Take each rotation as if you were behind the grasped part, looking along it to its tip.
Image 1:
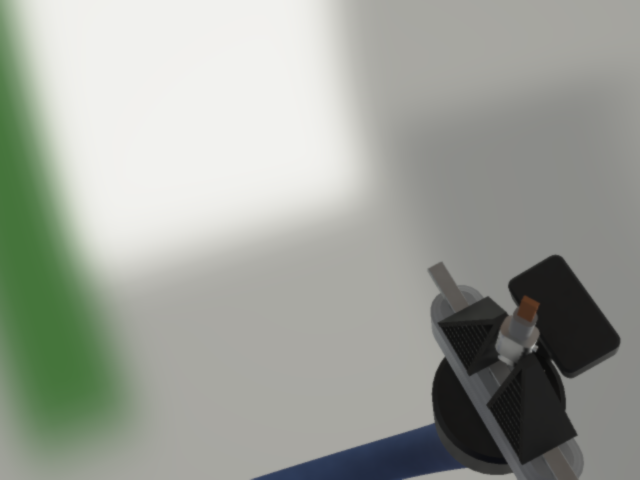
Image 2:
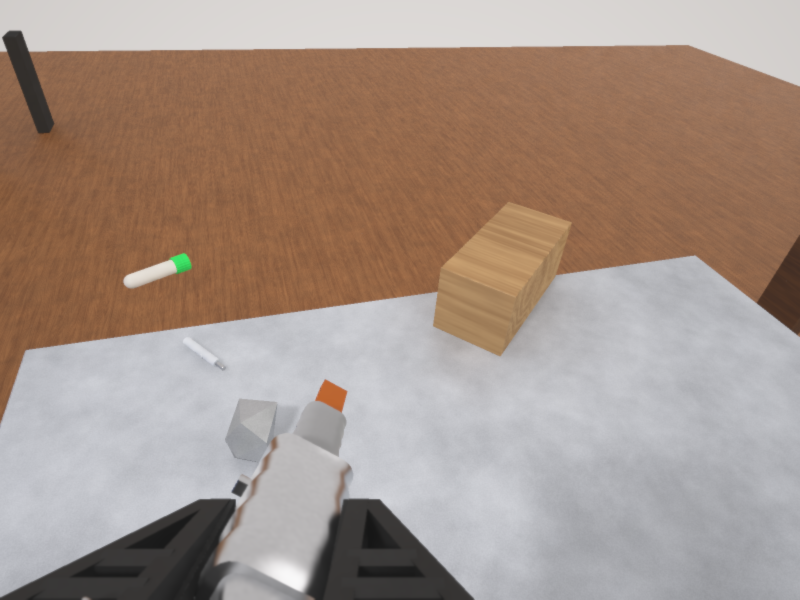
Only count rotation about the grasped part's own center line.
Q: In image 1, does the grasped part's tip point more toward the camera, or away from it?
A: toward
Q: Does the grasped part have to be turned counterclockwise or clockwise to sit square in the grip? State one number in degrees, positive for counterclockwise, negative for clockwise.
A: 30
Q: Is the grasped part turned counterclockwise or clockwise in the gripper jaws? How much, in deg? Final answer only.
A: 30 degrees clockwise
